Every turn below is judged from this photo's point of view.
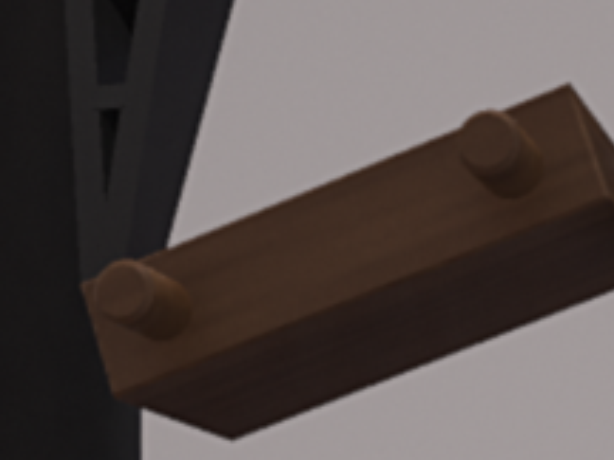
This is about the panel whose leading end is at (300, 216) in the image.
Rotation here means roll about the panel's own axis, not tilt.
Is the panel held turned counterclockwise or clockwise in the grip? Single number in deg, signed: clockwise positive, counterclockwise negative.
-17.8
